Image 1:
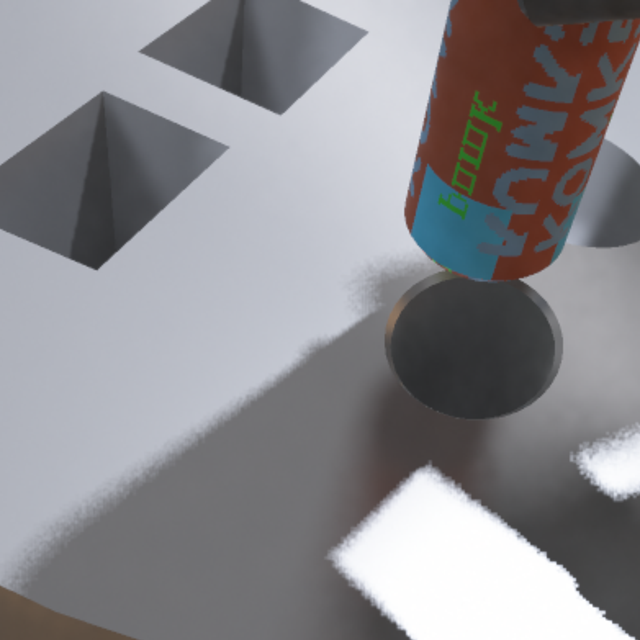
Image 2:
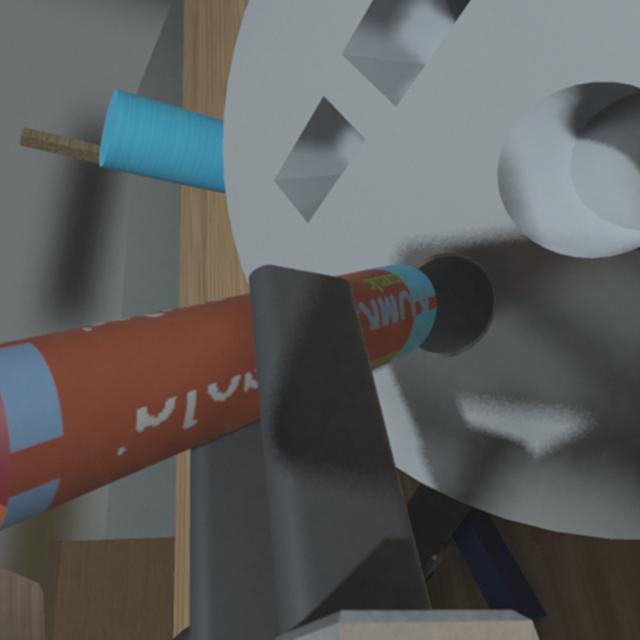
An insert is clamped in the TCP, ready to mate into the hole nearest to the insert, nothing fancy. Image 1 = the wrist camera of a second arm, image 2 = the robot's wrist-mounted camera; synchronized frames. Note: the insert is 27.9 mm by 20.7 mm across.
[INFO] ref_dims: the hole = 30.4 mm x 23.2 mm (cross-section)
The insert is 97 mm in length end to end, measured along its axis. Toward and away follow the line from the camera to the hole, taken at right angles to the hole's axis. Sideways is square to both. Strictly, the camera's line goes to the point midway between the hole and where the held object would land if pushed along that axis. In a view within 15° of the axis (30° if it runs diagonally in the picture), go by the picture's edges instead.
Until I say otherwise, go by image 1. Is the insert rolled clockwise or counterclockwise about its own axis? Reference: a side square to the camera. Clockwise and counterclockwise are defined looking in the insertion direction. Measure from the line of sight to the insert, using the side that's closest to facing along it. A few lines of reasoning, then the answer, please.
Across its tip, its midline runs from (421, 197) to (550, 254)
Square to the camera, that would run from (418, 202) to (552, 248)
So it's rolled about 9° clockwise
Answer: clockwise
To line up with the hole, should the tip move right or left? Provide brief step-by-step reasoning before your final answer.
Tip at (486, 226), hole at (477, 338)
Gap along the axis ≈ 18.8 mm
Pushed straight in, it lands at (457, 329)
Its miss has a component of 21.7 px left
Scale that way ≈ 7.03 px/mm
Offset = 21.7 / 7.03 = 3.1 mm
Answer: right
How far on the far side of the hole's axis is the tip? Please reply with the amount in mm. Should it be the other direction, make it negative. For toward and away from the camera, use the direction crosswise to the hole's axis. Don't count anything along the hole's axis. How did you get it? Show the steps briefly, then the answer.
Image 1: tip at (486, 226), hole at (477, 338)
Image 2: tip at (390, 312), hole at (440, 306)
Let g be the gap along the axis, d the offset away from image 1's camera, and s the offset to the right in image 1
s ≈ -3.1 mm
In image 1 it looks 14.2 mm out along the axis: 0.73 g + 0.68 d + 0.01 s = 14.2
In image 2 it looks 11.0 mm out along the axis: 0.55 g - 0.75 d - 0.38 s = 11.0
Solving: g = 18.8 mm, d = 0.7 mm
Answer: 0.7
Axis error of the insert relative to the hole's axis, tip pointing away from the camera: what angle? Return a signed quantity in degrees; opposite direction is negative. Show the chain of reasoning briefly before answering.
Tip at (486, 226)
20 mm back along its center line: (529, 81)
If it were straight, that would be at (524, 87)
The difference has a component of 7.9 px away from the camera
At about 4.45 px/mm, that's 7.9 / 4.45 = 1.8 mm
Its rear end leans asin(1.8 / 20) = 5° that way, so its tip points towards the camera
Answer: -5
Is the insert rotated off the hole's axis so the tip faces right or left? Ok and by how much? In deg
left, 1°
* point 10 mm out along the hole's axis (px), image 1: (492, 287)
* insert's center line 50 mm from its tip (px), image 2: (242, 359)
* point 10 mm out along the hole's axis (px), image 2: (419, 315)
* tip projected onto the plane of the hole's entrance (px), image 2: (432, 297)
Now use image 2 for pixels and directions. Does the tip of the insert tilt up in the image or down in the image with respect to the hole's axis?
down
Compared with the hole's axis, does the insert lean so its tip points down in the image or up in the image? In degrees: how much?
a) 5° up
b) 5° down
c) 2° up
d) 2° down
d
